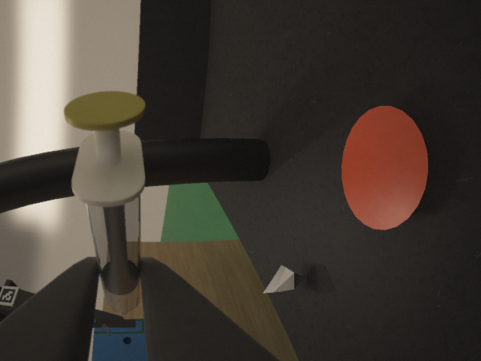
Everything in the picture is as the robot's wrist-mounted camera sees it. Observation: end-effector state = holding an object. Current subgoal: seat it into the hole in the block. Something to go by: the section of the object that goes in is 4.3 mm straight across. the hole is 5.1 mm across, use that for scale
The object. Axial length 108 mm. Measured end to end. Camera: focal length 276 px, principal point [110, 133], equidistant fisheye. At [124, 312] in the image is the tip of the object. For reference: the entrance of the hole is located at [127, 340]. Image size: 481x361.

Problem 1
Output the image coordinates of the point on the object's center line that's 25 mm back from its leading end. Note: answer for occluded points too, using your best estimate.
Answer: [121, 289]
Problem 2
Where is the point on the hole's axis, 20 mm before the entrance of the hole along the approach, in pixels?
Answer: [126, 329]
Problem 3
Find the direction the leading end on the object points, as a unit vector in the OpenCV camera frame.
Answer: [0.07, 0.87, 0.48]
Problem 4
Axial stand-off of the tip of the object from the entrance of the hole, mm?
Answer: 37 mm
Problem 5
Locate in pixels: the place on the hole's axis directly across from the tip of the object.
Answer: [125, 318]
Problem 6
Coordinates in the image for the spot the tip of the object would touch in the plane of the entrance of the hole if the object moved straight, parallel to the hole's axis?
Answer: [126, 334]
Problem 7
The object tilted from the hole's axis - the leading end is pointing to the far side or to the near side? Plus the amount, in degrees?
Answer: 0.0°
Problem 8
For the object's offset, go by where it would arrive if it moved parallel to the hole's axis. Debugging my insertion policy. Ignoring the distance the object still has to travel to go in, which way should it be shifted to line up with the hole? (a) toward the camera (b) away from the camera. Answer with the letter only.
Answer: a
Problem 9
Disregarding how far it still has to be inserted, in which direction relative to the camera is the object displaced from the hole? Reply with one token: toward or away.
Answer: away
